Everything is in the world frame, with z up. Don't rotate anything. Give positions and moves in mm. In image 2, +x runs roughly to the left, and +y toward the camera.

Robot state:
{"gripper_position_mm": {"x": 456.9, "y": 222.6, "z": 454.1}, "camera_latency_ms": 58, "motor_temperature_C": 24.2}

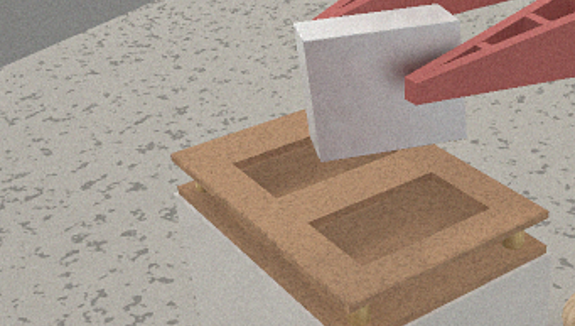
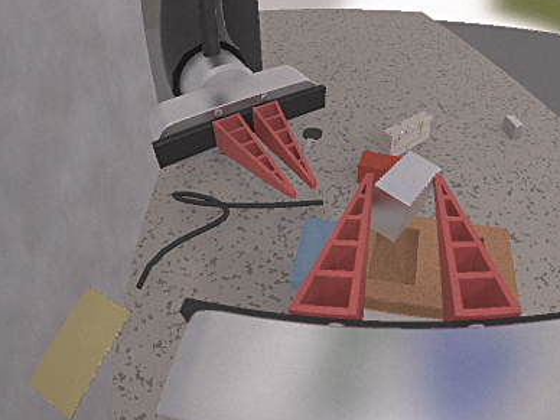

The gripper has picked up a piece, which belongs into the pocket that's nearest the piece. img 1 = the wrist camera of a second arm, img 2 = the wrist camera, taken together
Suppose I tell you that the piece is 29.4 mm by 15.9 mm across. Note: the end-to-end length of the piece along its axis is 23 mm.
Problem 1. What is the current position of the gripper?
{"x": 456.9, "y": 222.6, "z": 454.1}

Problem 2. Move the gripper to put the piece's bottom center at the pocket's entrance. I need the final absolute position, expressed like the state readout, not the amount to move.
{"x": 453.8, "y": 227.2, "z": 432.1}

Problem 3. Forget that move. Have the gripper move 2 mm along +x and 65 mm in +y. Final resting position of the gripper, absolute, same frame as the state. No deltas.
{"x": 458.9, "y": 287.6, "z": 454.1}
